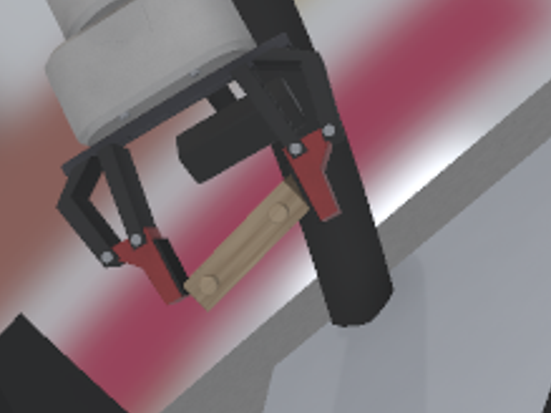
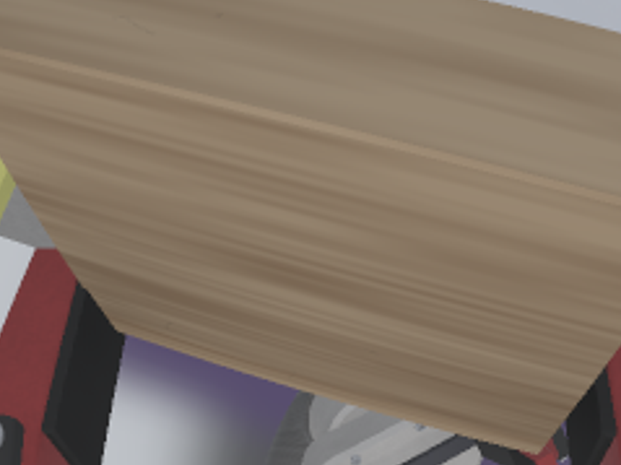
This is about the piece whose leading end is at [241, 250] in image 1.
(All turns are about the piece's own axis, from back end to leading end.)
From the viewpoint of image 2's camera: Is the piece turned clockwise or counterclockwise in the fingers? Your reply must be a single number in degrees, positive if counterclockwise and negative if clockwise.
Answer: -17
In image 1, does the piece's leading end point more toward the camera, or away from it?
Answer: Toward
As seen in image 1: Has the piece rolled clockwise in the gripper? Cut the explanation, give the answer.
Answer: No
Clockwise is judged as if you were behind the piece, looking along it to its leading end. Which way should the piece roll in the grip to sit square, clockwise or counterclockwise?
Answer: Counterclockwise
